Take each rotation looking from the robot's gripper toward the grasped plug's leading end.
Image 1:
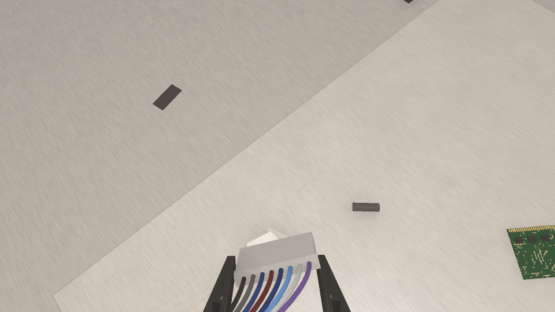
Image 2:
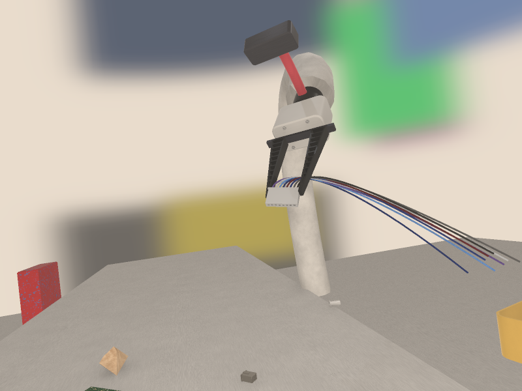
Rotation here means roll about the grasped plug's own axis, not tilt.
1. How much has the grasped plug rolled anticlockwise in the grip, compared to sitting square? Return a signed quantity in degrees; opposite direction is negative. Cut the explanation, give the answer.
14
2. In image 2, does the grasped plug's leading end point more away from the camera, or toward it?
Toward
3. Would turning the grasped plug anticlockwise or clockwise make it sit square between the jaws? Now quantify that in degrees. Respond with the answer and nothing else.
Clockwise, 14 degrees
